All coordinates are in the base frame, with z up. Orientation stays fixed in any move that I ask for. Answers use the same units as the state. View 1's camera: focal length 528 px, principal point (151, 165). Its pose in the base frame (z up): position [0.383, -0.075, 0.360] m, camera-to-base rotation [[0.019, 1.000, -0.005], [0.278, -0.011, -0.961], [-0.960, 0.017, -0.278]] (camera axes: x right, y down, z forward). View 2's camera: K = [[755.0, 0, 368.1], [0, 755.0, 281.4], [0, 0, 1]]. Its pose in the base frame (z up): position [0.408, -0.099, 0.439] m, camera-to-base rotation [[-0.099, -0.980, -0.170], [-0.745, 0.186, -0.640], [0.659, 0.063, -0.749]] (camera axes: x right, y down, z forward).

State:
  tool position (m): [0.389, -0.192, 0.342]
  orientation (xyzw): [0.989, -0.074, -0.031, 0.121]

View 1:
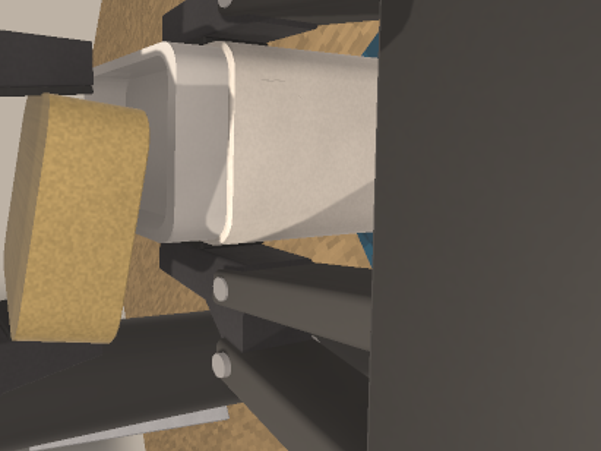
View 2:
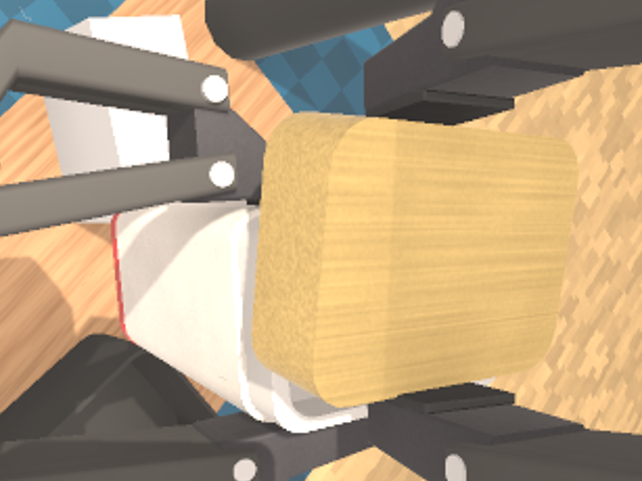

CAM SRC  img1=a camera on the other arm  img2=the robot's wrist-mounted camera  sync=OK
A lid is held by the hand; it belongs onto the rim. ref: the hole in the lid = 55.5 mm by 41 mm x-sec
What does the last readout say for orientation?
[0.989, -0.074, -0.031, 0.121]

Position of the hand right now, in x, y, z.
[0.389, -0.192, 0.342]

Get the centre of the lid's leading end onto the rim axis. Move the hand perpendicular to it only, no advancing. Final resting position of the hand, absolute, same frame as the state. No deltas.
[0.375, -0.195, 0.342]
